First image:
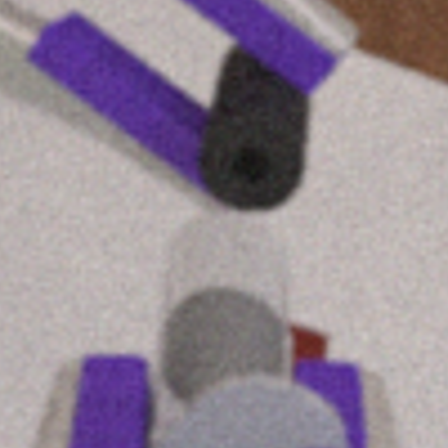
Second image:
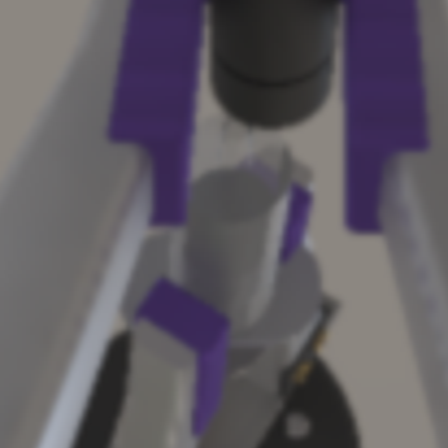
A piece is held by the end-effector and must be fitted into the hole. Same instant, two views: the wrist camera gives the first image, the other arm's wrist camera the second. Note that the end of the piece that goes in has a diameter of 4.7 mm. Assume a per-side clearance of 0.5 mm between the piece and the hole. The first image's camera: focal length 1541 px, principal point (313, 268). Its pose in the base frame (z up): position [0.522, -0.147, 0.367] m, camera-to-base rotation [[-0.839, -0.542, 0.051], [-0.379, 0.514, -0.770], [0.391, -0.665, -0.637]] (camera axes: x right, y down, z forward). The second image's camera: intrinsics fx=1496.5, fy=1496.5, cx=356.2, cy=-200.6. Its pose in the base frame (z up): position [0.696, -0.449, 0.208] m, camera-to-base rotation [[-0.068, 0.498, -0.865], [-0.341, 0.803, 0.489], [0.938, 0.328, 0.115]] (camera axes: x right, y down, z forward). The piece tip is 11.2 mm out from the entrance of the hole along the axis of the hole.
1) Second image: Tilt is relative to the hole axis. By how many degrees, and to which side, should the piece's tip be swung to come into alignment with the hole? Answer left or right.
3 degrees, left

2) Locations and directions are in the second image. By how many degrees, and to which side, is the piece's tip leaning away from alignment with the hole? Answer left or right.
3 degrees, right

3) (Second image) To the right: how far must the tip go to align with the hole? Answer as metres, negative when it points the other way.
0.004

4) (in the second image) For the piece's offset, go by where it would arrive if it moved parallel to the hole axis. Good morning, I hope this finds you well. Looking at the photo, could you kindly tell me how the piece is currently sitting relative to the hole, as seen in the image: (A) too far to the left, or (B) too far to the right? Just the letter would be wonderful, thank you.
A

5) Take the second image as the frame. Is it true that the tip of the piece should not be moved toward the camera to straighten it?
Yes

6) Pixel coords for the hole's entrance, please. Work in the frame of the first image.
(251, 165)

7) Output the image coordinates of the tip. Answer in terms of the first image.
(227, 218)

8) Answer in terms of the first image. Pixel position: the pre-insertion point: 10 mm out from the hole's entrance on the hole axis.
(246, 194)

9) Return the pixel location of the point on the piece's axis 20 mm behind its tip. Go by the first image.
(224, 298)

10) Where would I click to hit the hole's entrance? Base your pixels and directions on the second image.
(271, 78)

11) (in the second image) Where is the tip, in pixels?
(237, 127)

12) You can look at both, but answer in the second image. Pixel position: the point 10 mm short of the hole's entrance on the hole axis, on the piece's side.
(269, 120)

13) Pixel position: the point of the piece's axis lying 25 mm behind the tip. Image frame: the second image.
(229, 204)

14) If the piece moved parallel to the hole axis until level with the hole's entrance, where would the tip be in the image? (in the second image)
(238, 80)

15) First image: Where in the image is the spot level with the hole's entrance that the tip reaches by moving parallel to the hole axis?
(233, 185)
